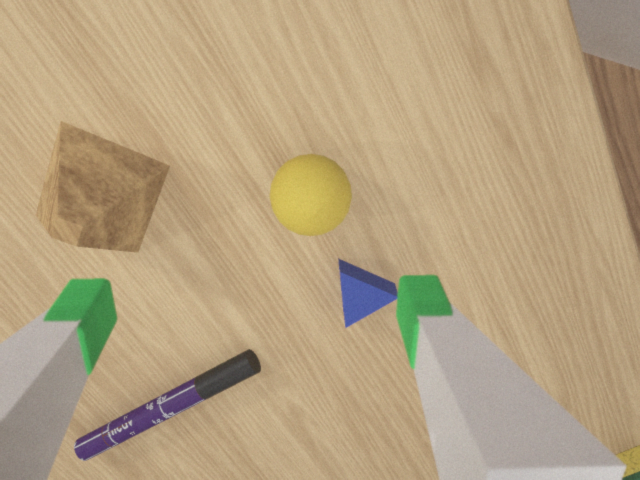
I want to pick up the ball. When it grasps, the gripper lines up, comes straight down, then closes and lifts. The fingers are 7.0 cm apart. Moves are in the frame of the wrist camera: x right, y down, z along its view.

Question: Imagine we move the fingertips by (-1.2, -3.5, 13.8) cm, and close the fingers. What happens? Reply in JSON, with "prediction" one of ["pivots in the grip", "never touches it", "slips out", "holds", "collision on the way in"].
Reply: {"prediction": "collision on the way in"}
